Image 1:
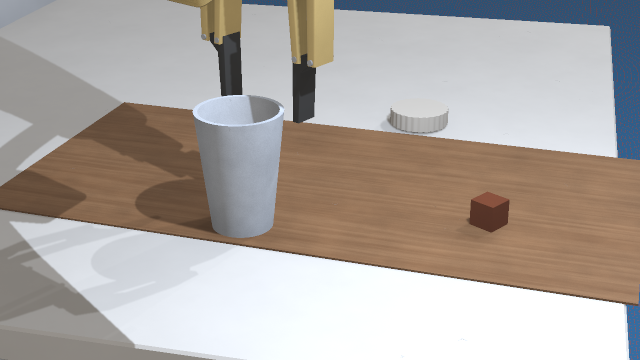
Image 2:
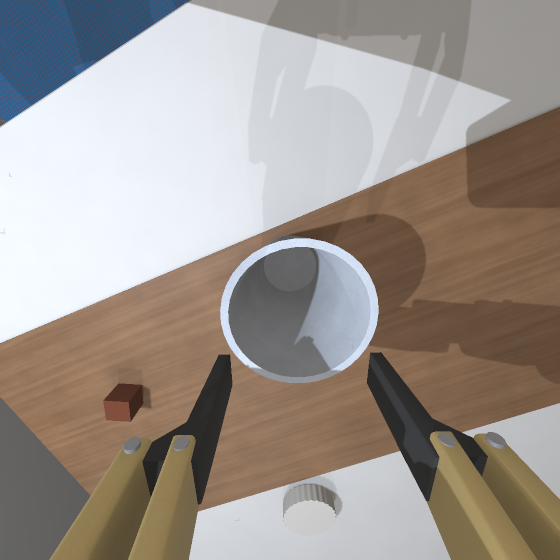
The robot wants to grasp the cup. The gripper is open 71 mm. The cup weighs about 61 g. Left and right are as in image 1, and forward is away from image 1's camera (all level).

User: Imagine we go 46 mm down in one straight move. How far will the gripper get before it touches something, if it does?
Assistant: All the way
